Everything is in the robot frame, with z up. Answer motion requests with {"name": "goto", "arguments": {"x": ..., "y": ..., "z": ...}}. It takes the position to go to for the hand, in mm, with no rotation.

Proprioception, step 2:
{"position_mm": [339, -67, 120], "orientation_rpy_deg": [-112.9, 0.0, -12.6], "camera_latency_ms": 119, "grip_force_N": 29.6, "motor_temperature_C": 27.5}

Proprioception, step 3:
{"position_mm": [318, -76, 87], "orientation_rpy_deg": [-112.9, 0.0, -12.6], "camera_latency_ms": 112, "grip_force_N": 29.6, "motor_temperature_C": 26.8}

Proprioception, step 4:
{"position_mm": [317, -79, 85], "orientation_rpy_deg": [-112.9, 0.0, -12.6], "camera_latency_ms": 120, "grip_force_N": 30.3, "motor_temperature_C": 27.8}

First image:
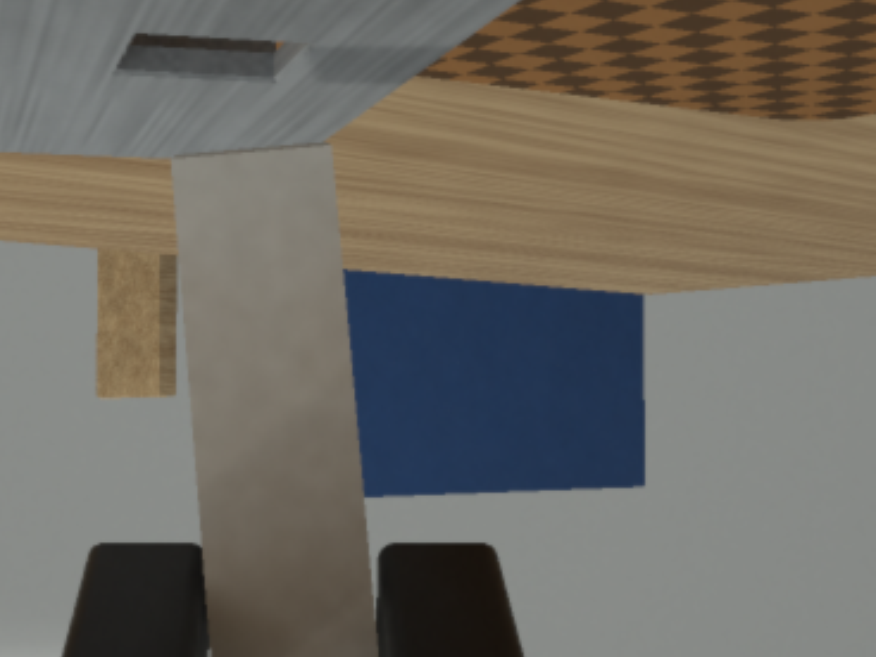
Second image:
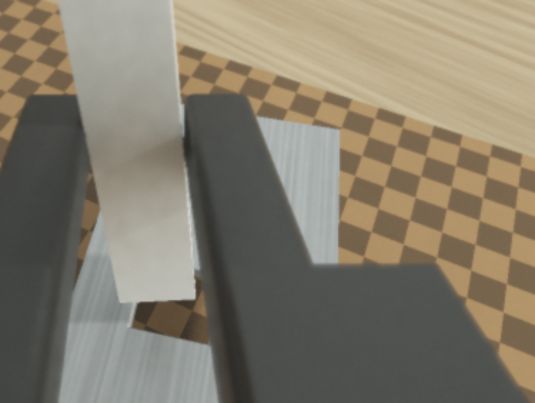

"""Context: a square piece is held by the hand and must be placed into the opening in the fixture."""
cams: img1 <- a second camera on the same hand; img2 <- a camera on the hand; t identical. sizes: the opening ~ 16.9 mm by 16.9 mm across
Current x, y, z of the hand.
[317, -79, 85]
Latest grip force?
30.3 N
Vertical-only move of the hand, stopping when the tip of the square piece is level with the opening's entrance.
{"name": "goto", "arguments": {"x": 317, "y": -79, "z": 74}}
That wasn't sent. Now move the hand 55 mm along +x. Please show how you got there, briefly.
Now at [317, -79, 85]
Move by [55, 0, 0]
x: 317 + 55 = 372
y: -79 + 0 = -79
z: 85 + 0 = 85
Answer: {"name": "goto", "arguments": {"x": 372, "y": -79, "z": 85}}
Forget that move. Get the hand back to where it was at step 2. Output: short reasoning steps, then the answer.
Now at [317, -79, 85]
Move by [22, 12, 35]
x: 317 + 22 = 339
y: -79 + 12 = -67
z: 85 + 35 = 120
Answer: {"name": "goto", "arguments": {"x": 339, "y": -67, "z": 120}}
